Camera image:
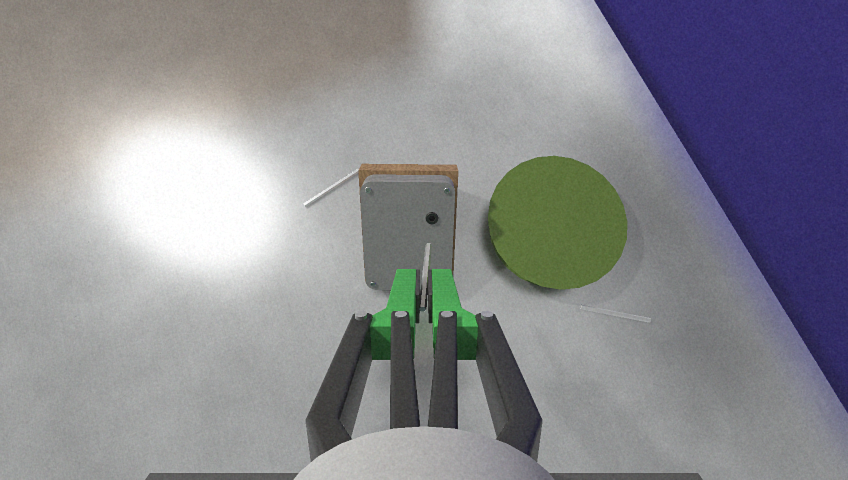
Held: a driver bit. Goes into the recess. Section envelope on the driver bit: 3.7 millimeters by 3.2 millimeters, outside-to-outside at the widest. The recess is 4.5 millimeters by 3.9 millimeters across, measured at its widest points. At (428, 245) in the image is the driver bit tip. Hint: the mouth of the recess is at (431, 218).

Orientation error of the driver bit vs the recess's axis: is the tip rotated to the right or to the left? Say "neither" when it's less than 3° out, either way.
right
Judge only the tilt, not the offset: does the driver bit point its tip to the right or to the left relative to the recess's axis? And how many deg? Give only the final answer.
right, 4°
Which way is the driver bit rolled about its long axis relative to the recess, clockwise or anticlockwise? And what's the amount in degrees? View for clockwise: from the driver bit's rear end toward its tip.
Can't tell exactly from this view: somewhere between 18° clockwise and 28° anticlockwise. A closer look or another angle would help.
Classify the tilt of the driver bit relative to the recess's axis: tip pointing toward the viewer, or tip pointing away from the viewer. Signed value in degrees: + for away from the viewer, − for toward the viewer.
-8
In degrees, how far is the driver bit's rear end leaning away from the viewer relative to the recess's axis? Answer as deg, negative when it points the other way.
8
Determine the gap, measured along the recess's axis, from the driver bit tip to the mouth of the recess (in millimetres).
43.2 mm
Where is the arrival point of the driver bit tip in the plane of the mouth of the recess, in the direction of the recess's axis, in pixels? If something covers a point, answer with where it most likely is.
(428, 216)
